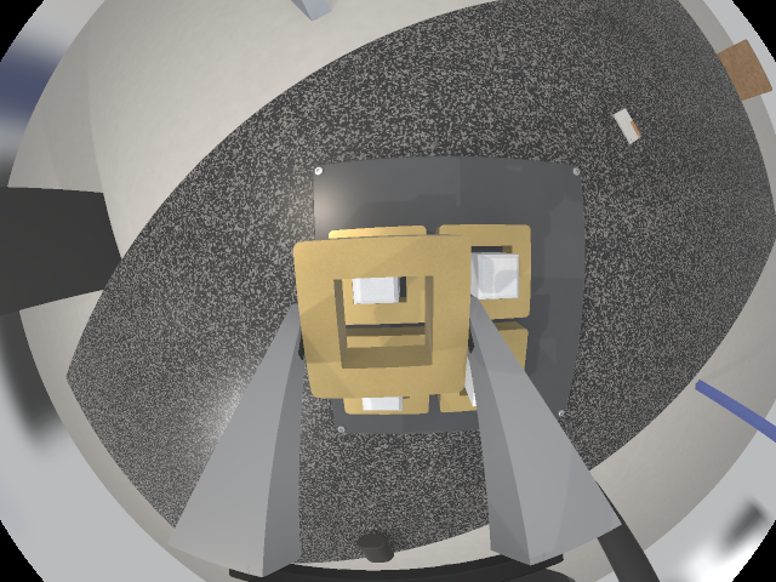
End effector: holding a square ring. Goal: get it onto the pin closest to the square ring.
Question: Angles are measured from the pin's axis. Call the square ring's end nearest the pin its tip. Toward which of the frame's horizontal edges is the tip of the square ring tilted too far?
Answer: Toward the top edge

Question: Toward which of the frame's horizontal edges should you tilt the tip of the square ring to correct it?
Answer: Toward the bottom edge

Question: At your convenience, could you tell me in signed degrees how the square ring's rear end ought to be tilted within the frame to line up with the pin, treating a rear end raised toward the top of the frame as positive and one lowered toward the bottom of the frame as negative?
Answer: +3.4°

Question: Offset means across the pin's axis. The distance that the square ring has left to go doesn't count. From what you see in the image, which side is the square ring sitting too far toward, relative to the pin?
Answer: The right

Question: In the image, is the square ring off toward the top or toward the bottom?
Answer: Bottom

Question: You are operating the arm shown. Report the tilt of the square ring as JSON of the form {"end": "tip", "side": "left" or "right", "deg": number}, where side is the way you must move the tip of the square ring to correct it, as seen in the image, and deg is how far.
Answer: {"end": "tip", "side": "right", "deg": 4.9}

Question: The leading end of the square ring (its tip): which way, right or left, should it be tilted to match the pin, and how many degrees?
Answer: Right, 4.9°

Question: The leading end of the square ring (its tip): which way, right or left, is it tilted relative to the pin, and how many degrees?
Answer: Left, 4.9°
